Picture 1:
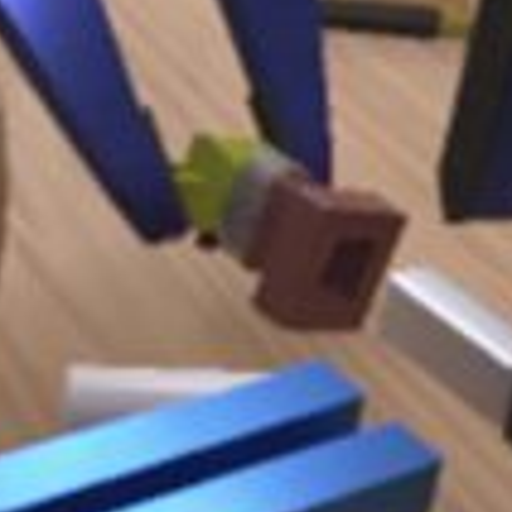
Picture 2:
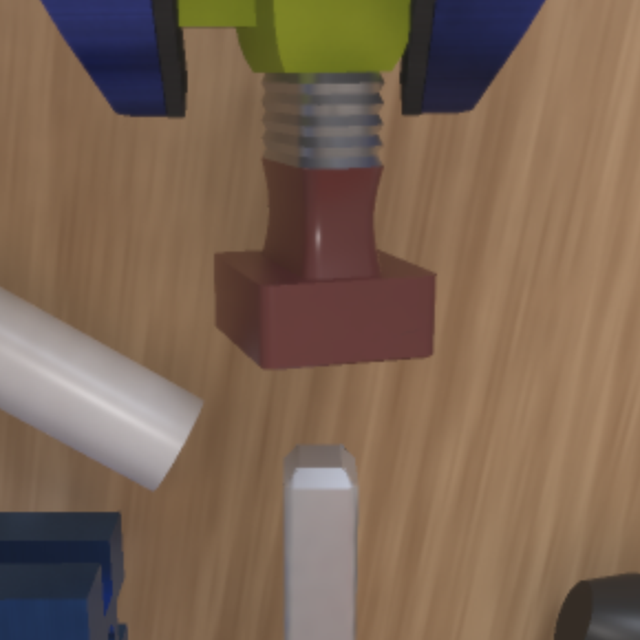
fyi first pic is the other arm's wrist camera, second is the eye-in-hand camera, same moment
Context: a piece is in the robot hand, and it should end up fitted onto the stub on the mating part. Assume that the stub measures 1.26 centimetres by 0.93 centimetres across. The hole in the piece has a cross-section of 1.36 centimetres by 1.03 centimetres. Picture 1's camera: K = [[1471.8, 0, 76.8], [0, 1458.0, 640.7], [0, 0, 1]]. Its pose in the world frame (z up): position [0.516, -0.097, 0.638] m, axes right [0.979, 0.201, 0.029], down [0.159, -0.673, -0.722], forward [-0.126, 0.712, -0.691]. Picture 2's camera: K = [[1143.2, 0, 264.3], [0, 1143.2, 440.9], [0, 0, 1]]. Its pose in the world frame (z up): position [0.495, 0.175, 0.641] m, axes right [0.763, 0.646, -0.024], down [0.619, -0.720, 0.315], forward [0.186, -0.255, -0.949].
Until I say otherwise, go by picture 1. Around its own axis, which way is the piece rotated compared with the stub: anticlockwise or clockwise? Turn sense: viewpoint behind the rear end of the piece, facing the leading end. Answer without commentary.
anticlockwise

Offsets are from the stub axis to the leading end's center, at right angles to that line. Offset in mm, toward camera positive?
-1.5 mm

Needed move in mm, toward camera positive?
1.5 mm

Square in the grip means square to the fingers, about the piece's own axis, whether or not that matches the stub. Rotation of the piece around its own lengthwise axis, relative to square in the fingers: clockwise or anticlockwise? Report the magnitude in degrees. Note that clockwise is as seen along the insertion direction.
anticlockwise, 17°
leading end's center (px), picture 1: (344, 273)
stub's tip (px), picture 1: (396, 296)
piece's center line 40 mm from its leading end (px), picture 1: (225, 183)
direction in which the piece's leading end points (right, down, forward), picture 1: [0.49, 0.61, -0.62]
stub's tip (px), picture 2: (320, 455)
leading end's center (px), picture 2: (318, 341)
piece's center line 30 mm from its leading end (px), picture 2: (319, 88)
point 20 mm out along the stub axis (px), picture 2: (320, 299)
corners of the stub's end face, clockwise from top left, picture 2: (295, 444), (343, 444), (346, 468), (295, 468)
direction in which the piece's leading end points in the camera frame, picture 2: [0.01, 0.95, 0.31]
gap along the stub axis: 14.2 mm
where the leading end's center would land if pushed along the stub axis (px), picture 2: (318, 449)
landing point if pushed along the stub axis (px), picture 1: (392, 309)
